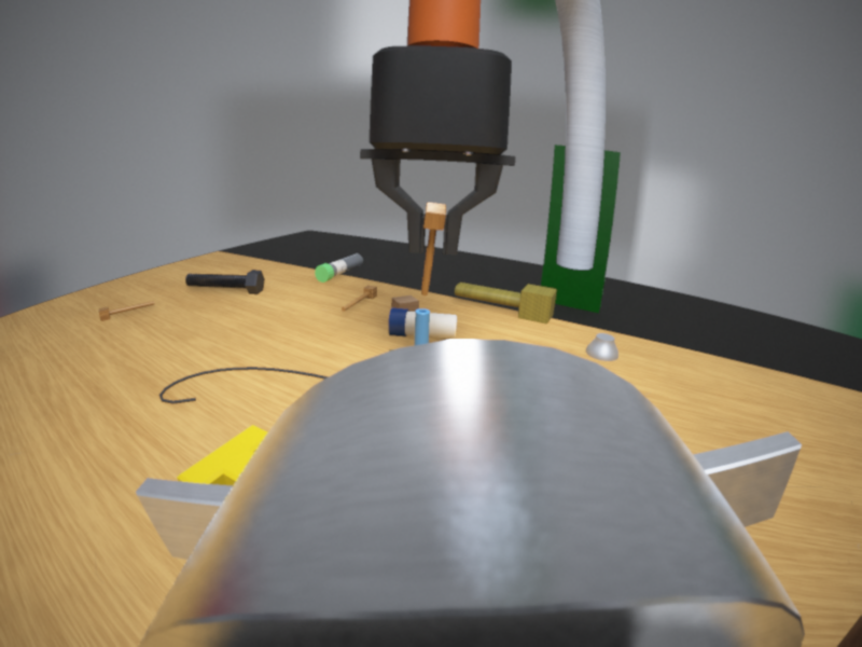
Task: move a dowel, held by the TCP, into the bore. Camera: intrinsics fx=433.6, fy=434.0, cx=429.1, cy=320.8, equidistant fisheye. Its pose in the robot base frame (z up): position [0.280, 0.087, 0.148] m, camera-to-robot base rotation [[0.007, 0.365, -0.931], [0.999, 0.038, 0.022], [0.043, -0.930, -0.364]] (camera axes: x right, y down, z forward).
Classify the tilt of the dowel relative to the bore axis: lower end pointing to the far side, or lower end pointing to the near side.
far side
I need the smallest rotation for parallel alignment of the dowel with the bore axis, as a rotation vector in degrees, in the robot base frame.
[4, -23, 0]
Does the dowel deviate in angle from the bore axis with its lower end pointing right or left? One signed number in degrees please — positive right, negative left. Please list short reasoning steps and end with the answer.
Lower end at (424, 293)
50 mm back along its center line: (433, 230)
If it were straight, that would be at (427, 218)
The difference has a component of 5.7 px right
At about 1.64 px/mm, that's 5.7 / 1.64 = 3.5 mm
Its top leans asin(3.5 / 50) = 4° that way, so its lower end points left
Final answer: -4
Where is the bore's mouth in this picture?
(422, 311)
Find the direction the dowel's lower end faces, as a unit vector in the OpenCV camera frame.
[-0.11, 0.71, 0.70]
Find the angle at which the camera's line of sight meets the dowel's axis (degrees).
49°
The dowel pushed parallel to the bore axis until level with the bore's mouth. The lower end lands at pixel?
(423, 311)
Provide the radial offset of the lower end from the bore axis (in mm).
0.8 mm
